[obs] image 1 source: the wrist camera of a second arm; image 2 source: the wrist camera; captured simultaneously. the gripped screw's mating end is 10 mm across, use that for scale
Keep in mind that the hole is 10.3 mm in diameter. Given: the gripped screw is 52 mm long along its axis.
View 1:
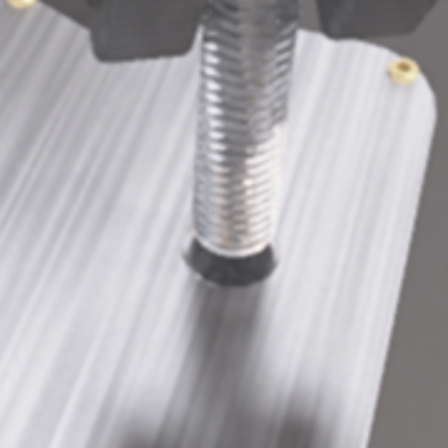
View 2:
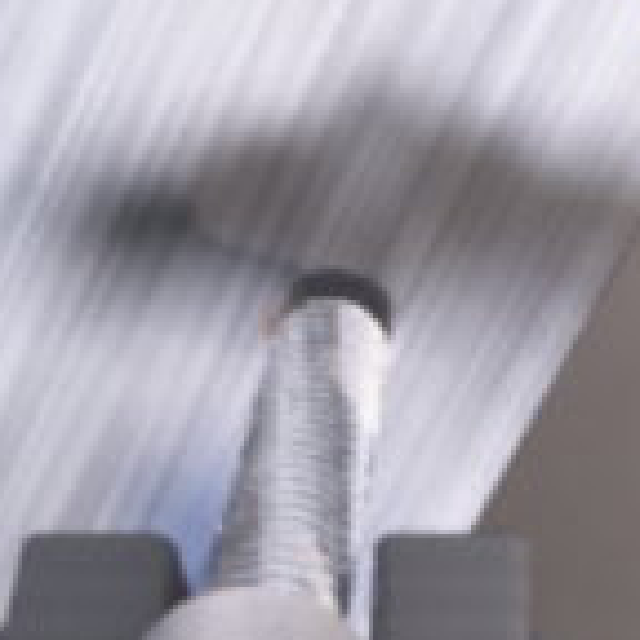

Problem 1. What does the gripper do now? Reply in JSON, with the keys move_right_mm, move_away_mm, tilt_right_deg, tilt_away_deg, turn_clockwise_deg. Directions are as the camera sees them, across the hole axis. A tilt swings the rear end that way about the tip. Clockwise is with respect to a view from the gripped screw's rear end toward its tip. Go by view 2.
{"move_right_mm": -0.1, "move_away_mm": 0.0, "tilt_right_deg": 0, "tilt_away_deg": 0, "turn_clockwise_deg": 0}
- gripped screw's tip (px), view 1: (233, 225)
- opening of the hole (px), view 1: (231, 249)
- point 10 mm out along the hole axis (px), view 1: (235, 191)
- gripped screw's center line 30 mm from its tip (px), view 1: (250, 22)
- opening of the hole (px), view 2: (333, 327)
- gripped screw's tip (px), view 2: (329, 350)
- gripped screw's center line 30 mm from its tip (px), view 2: (286, 555)
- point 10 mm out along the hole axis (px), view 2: (321, 383)
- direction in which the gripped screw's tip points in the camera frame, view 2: [0.00, -0.27, 0.96]
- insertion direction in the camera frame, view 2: [0.00, -0.28, 0.96]
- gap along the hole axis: 4.2 mm
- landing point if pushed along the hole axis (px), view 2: (334, 327)
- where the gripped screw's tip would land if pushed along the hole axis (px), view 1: (231, 249)
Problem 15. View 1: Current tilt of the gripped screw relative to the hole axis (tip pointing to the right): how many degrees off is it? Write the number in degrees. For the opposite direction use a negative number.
0
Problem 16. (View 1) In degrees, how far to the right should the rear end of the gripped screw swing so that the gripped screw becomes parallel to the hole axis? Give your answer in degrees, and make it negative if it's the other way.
0
